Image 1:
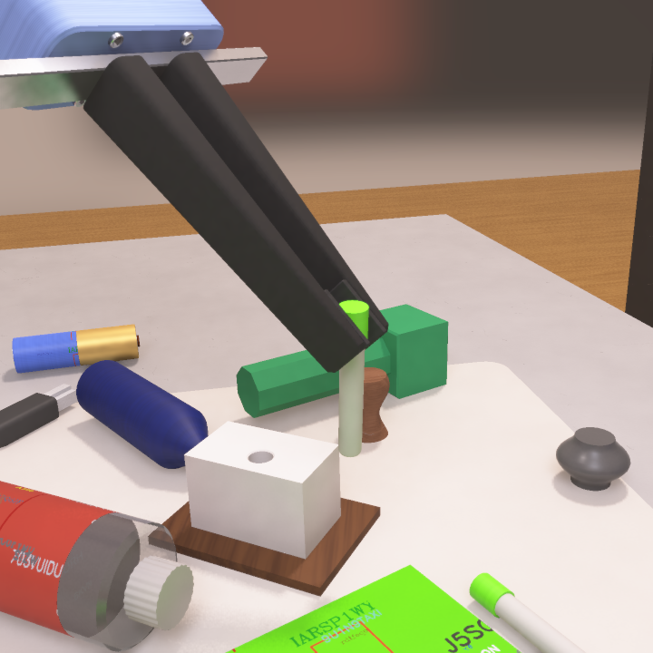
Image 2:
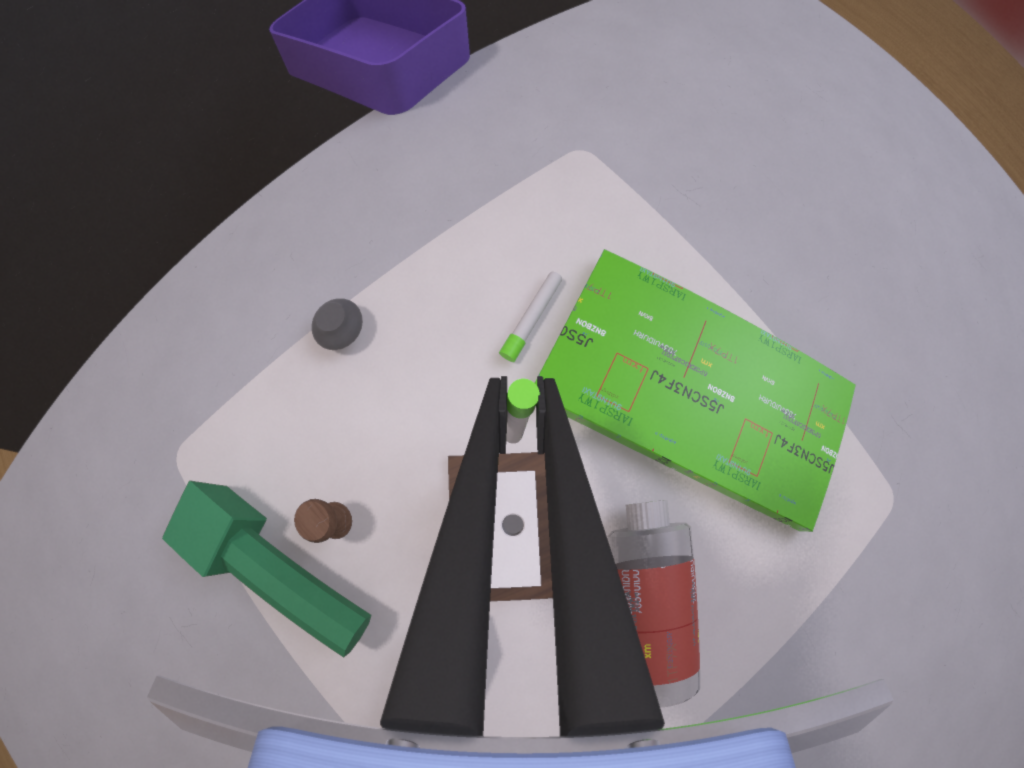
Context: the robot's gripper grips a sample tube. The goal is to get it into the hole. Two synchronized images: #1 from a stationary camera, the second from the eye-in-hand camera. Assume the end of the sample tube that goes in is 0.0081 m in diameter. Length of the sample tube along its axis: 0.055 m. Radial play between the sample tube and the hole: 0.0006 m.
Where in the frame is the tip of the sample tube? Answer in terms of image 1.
(349, 451)

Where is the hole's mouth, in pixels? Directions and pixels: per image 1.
(260, 456)

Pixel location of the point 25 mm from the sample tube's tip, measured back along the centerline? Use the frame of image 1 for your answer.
(351, 388)

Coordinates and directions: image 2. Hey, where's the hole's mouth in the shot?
(512, 525)

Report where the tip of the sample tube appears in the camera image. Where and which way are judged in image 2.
(512, 434)

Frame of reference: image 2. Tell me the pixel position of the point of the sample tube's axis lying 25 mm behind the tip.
(517, 418)

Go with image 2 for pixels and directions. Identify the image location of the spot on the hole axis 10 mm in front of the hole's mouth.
(512, 525)

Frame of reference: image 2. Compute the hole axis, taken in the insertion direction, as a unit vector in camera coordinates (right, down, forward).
[-0.01, 0.25, 0.97]

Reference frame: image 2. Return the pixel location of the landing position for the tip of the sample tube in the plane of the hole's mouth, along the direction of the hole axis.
(513, 438)

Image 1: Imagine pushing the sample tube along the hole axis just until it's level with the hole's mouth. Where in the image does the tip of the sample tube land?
(350, 480)

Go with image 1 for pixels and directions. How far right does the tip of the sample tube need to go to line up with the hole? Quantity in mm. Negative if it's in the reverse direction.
-32.0

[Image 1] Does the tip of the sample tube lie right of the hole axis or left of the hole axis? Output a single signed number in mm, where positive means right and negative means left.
32.0

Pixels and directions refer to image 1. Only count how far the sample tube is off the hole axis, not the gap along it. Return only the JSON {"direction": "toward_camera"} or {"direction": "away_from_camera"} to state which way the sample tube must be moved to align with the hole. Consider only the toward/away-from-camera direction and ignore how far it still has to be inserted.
{"direction": "away_from_camera"}

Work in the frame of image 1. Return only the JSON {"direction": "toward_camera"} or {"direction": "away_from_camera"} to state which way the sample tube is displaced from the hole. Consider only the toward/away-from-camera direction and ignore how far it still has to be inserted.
{"direction": "toward_camera"}

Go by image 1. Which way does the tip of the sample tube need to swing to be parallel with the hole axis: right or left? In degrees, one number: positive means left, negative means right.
-1.7

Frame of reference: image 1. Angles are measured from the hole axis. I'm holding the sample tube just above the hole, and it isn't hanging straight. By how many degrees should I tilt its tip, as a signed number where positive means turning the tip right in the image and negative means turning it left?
1.7°

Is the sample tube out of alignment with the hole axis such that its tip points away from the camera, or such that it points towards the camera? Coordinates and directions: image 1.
Away
